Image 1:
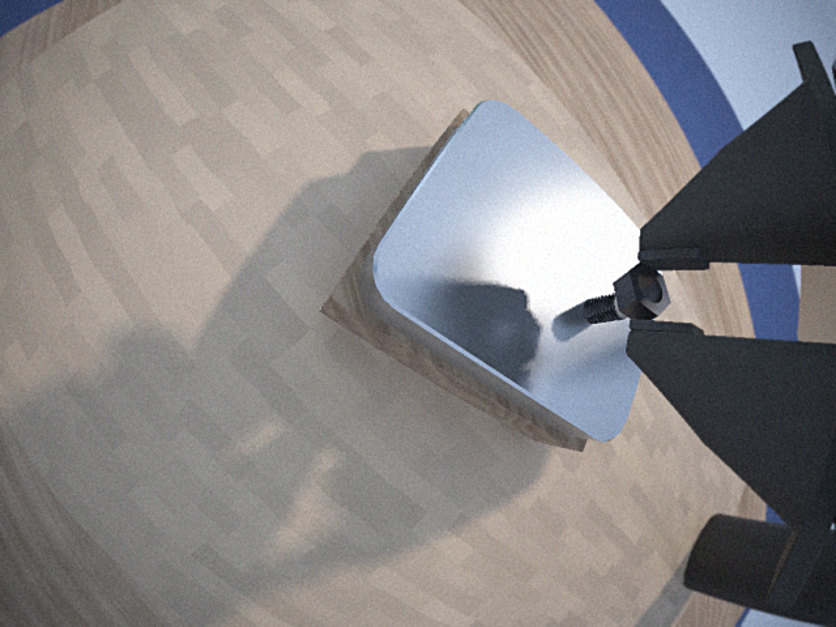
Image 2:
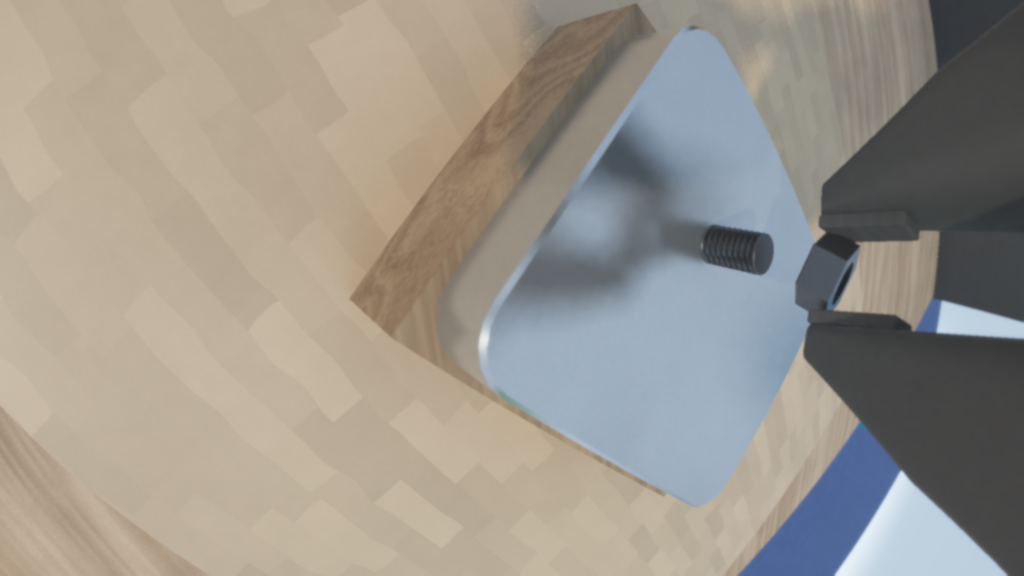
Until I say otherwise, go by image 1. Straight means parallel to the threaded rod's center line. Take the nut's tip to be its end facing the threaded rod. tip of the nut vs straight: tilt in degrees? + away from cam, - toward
+7°
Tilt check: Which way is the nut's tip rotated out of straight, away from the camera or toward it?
The tip is rotated 7° away from the camera.
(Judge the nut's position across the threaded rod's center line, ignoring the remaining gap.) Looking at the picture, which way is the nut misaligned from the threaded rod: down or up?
Up
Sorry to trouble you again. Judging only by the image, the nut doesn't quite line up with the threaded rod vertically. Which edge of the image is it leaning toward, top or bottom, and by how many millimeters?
Top, 1.1 mm
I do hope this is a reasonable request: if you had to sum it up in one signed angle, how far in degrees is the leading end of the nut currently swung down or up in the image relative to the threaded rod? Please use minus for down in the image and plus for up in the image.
-16°
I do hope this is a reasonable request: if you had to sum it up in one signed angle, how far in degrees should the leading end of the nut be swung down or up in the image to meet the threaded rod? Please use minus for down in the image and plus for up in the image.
+16°
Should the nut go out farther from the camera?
Yes
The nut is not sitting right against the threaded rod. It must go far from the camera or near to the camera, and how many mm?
Far from the camera, by 5.1 mm.
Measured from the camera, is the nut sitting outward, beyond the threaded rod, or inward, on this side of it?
Inward
